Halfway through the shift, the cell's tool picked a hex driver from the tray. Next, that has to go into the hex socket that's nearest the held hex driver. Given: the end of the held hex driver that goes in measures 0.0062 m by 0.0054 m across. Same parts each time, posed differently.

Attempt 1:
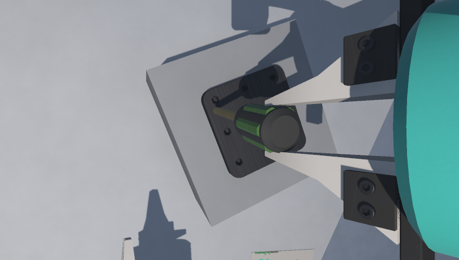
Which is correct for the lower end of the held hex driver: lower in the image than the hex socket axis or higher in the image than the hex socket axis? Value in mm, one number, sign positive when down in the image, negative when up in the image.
10
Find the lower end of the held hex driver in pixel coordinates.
(216, 110)
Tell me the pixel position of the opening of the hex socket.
(215, 99)
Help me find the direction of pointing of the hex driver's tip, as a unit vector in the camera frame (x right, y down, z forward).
[-0.29, -0.14, 0.95]
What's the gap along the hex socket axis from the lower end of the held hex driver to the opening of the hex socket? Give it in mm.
Unclear from nearly end-on: about 7 to 34 mm. A look from the side would settle it.

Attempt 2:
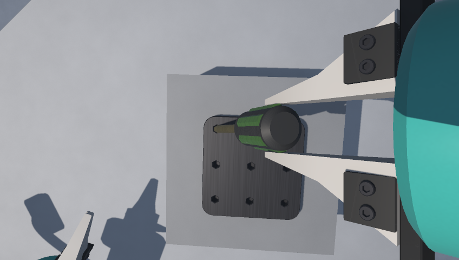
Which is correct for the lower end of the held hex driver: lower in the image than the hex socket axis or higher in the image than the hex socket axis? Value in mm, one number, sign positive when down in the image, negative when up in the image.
0
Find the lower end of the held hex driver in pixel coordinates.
(217, 129)
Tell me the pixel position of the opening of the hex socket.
(216, 128)
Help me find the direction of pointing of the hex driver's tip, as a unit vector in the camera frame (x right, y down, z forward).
[-0.28, 0.00, 0.96]
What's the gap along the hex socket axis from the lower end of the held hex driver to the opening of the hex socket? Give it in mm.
Unclear from nearly end-on: about 0 to 16 mm. A look from the side would settle it.

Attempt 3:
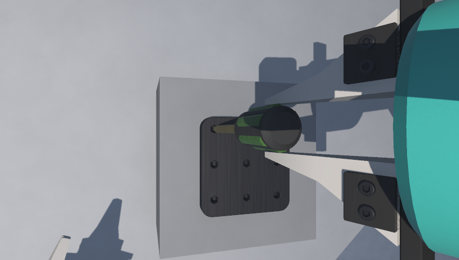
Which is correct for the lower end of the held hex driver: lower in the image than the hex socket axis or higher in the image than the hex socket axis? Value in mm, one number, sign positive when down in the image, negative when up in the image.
0
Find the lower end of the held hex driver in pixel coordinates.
(217, 129)
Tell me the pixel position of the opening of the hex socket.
(214, 129)
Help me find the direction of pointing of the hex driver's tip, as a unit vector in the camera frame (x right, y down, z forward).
[-0.28, 0.00, 0.96]
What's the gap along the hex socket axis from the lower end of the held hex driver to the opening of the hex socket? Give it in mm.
Unclear from nearly end-on: about 0 to 25 mm. A look from the side would settle it.

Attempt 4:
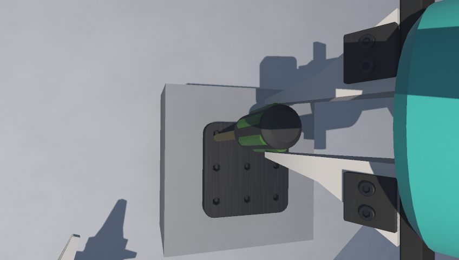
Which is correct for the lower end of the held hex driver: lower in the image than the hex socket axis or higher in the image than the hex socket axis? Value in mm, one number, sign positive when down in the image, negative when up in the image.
3
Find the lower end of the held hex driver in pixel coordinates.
(216, 137)
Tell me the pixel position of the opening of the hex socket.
(217, 133)
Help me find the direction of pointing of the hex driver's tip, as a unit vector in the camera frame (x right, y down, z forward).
[-0.29, 0.07, 0.96]
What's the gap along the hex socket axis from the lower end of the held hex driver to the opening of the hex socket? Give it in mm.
Unclear from nearly end-on: about 11 to 38 mm. A look from the side would settle it.

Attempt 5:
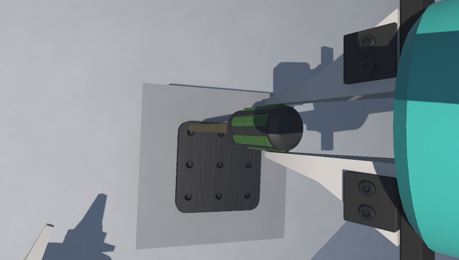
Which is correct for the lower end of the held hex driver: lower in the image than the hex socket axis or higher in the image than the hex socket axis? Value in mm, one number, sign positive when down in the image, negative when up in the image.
-4
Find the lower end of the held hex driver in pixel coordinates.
(191, 127)
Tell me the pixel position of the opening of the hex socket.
(190, 132)
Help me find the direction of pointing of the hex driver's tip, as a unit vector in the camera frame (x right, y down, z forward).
[-0.48, -0.01, 0.88]
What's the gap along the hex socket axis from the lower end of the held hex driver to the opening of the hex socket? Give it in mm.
Unclear from nearly end-on: about 30 to 59 mm. A look from the side would settle it.

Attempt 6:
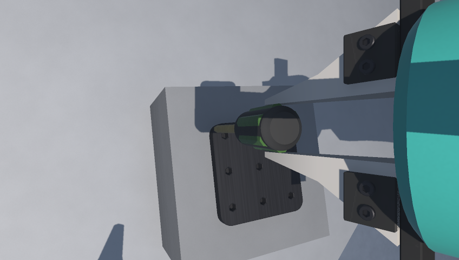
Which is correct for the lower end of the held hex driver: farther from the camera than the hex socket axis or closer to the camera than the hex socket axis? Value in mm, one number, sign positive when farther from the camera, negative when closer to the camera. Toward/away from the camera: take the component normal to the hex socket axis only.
-8
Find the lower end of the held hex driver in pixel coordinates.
(217, 129)
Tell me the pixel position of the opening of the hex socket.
(225, 135)
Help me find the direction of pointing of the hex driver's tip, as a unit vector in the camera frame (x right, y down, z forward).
[-0.28, 0.00, 0.96]
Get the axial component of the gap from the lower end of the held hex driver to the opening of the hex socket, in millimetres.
4

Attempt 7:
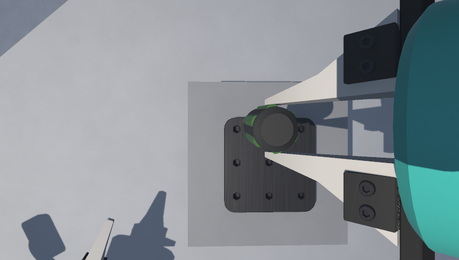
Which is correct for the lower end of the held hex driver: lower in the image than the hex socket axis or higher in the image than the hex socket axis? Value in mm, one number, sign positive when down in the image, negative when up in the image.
-7
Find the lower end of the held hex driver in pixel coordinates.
(245, 121)
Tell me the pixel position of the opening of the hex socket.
(236, 129)
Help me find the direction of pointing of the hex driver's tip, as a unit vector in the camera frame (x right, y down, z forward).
[-0.06, -0.06, 1.00]
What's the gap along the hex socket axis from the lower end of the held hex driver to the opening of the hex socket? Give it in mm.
Unclear from nearly end-on: about 9 to 36 mm. A look from the side would settle it.

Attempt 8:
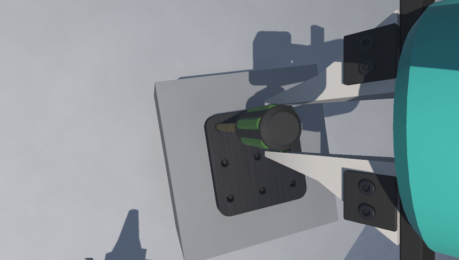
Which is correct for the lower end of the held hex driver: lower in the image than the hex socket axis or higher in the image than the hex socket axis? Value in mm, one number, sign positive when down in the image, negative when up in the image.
0
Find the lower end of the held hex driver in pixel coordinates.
(219, 127)
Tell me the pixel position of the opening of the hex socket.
(219, 127)
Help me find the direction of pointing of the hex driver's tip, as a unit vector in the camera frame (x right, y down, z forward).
[-0.27, -0.01, 0.96]
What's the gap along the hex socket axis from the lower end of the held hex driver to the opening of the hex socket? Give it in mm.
Unclear from nearly end-on: about 0 to 16 mm. A look from the side would settle it.
